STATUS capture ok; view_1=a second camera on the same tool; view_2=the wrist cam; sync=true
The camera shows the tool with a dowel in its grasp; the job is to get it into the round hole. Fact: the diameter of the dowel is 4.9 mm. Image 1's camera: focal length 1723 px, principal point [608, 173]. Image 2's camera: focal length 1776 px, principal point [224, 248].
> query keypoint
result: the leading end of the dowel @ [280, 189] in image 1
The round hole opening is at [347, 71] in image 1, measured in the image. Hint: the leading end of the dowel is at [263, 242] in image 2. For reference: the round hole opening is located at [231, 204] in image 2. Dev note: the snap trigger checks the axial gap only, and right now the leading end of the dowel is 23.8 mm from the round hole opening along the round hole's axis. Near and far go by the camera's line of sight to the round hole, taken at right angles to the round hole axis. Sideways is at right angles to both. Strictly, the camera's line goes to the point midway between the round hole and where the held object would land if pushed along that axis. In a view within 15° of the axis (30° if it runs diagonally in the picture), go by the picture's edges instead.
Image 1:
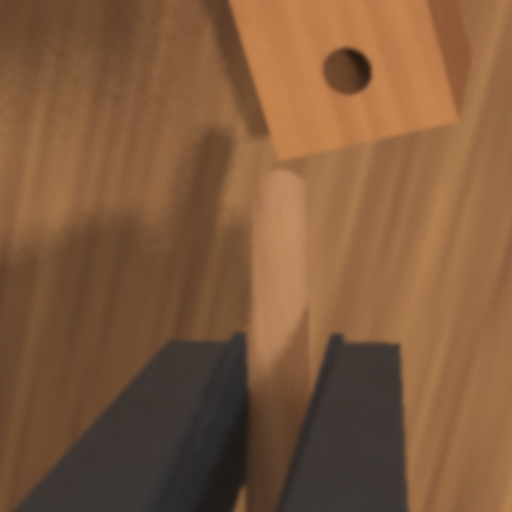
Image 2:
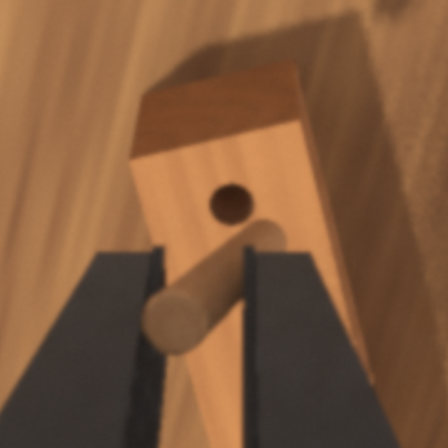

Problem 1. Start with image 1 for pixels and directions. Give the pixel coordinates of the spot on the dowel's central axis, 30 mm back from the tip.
[279, 403]
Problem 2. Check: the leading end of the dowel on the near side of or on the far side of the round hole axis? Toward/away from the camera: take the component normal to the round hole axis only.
far side
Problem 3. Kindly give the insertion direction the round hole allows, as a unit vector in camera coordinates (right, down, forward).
[-0.02, -0.34, 0.94]
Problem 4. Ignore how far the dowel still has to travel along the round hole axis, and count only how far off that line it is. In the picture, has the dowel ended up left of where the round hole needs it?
Yes
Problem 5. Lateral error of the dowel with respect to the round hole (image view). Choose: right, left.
Left
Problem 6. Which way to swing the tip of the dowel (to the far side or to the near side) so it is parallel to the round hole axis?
far side
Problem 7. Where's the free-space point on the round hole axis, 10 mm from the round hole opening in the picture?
[335, 99]
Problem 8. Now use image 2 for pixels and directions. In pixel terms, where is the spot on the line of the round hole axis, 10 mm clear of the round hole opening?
[231, 236]
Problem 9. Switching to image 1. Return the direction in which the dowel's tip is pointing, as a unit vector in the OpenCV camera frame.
[-0.15, -0.57, 0.81]
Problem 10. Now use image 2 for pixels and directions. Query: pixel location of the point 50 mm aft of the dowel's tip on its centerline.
[179, 318]
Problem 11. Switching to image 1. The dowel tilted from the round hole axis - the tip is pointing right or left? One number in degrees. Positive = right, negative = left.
-13.3
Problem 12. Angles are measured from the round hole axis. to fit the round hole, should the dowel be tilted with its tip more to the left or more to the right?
right
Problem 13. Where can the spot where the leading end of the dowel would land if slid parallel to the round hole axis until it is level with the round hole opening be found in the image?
[316, 113]
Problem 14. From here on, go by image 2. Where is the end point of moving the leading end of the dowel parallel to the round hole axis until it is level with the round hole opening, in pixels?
[262, 166]
